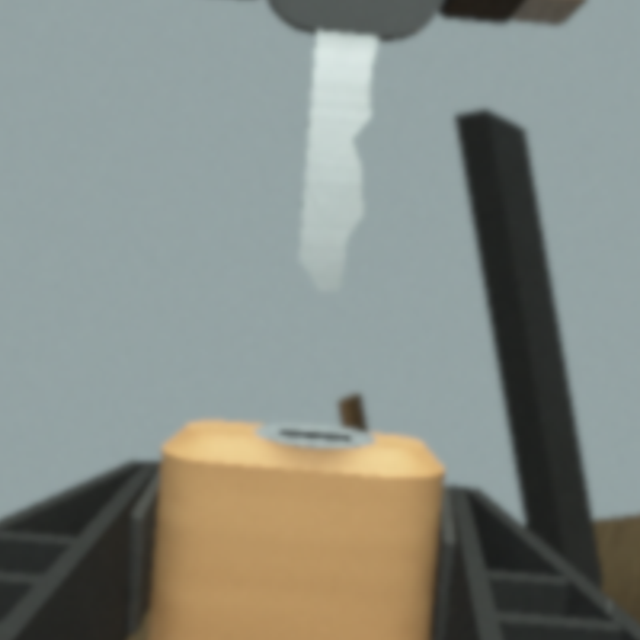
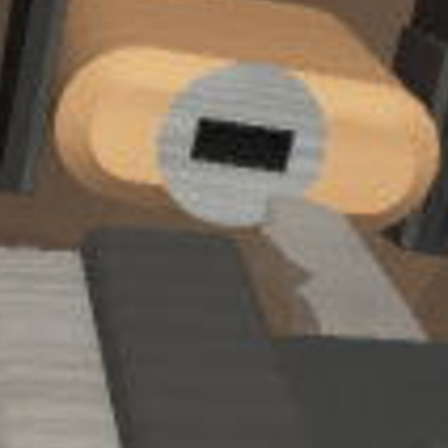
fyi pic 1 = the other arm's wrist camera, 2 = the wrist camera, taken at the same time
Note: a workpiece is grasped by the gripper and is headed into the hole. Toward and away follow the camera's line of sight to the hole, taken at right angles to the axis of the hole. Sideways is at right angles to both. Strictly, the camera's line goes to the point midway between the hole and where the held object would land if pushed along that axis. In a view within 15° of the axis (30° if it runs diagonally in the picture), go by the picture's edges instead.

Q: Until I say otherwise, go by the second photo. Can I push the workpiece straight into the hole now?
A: Not yet. Turn the workpiece 5° clockwise, as seen from its rear end. Then guide it straight in.
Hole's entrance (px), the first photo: x=315, y=435
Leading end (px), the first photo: x=328, y=290
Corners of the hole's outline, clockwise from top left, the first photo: x=281, y=430, x=351, y=435, x=350, y=441, x=278, y=435
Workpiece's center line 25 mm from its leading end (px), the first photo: x=348, y=40
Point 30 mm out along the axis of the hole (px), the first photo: x=339, y=139
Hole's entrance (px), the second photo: x=242, y=145
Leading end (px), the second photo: x=279, y=211
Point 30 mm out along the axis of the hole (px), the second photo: x=333, y=297
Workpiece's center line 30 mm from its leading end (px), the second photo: x=394, y=403
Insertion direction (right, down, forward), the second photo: [-0.05, -0.39, 0.92]
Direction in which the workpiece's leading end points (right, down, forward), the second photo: [-0.05, -0.39, 0.92]
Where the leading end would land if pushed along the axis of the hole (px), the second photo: x=239, y=144
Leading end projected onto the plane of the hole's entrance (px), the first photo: x=316, y=435
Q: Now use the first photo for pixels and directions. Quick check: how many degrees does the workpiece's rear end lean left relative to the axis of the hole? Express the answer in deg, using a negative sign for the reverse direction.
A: 0
